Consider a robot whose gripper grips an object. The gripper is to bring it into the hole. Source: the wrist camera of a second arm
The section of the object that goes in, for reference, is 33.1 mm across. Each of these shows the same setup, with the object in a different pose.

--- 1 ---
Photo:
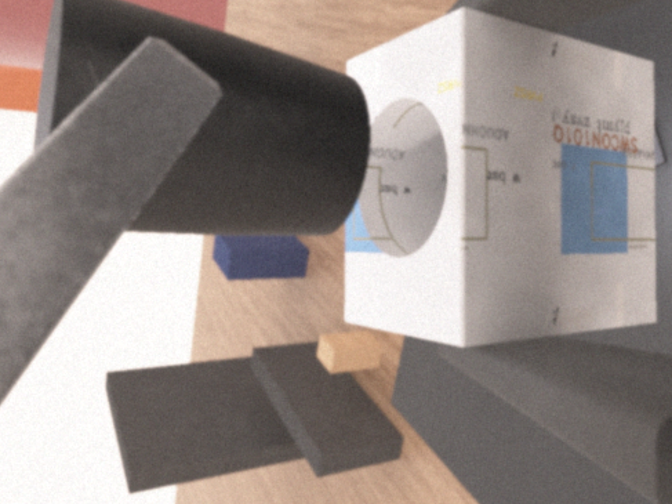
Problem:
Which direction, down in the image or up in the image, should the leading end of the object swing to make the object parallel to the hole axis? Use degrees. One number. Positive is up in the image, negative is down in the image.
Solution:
4
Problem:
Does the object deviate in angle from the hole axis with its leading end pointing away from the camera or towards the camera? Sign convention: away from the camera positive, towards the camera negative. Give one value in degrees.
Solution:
-2
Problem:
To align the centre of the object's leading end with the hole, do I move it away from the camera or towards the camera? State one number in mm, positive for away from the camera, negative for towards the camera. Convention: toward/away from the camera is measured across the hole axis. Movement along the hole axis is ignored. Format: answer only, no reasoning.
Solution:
6.6
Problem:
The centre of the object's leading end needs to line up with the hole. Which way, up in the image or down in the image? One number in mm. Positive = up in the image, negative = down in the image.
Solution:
-3.3
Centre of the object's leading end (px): (329, 155)
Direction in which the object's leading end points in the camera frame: [0.81, 0.09, 0.57]
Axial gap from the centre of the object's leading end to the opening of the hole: 19.9 mm

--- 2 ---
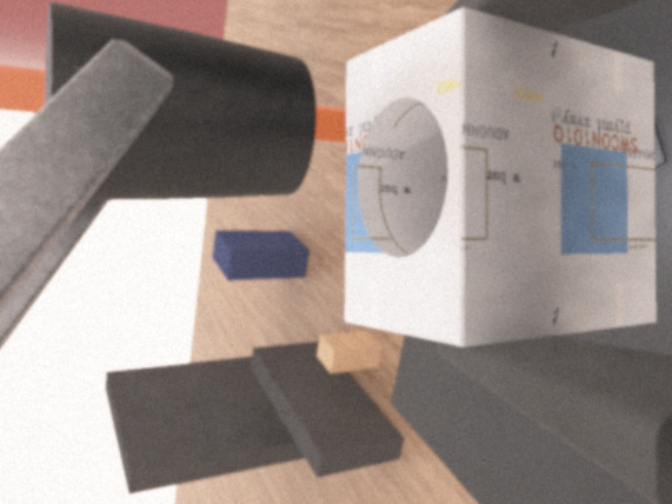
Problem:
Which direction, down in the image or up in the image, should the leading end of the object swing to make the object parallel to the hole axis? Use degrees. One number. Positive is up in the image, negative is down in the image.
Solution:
-1
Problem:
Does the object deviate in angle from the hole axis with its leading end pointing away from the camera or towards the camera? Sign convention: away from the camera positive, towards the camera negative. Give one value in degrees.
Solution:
-4
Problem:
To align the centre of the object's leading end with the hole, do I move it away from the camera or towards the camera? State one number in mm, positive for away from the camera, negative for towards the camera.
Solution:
-18.6
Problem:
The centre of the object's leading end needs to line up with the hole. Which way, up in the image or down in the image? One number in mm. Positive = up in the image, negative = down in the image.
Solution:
-8.6
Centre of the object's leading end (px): (289, 126)
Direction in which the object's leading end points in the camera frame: [0.84, 0.01, 0.54]
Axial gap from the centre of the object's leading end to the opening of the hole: 17.1 mm
